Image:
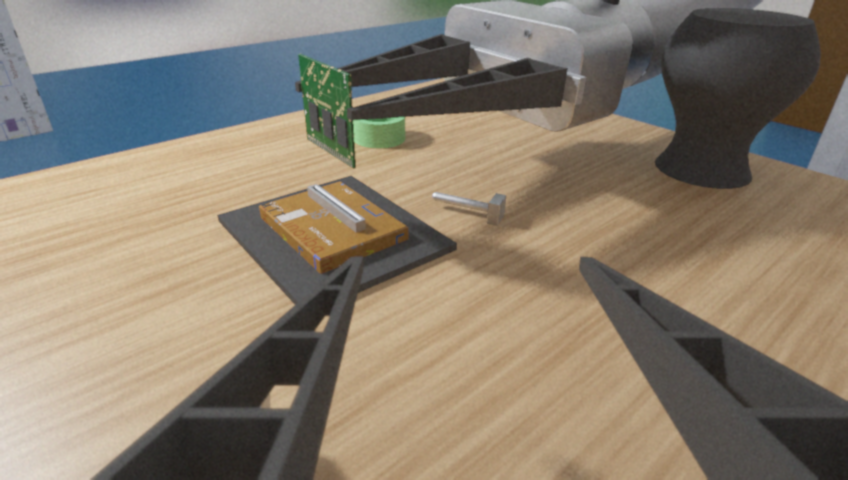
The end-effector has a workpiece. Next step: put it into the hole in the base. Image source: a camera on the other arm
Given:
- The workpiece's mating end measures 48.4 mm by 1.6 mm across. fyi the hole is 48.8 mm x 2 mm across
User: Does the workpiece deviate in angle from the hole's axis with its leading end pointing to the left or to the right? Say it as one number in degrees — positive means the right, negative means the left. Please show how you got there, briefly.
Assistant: Leading end at (330, 153)
30 mm back along its center line: (325, 96)
If it were straight, that would be at (325, 96)
The difference has a component of 0.2 px to the right
At about 2.05 px/mm, that's 0.2 / 2.05 = 0.1 mm
Its rear end leans asin(0.1 / 30) = 0° that way
So: 0
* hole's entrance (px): (334, 202)
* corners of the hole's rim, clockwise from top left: (312, 187), (315, 186), (359, 218), (356, 219)
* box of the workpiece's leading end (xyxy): [307, 139, 355, 168]
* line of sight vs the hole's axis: 63°
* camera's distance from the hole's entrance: 29.8 cm
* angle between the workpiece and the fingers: 90°
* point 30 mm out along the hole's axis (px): (330, 151)
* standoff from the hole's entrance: 28.9 mm
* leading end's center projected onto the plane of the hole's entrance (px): (334, 202)
